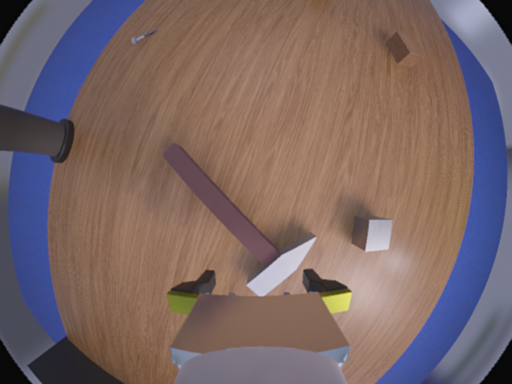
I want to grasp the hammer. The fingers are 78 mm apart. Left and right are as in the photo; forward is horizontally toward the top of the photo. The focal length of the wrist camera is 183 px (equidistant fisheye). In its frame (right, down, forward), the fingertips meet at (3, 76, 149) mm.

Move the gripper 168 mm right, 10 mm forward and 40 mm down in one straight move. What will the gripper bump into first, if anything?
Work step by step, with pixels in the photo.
Path of the gripper's tip: (259, 278) to (388, 243)
Height above the table: 61 mm to 20 mm
After 106 mm, a finger hits the solid steel cube at (380, 245).
Answer: The solid steel cube
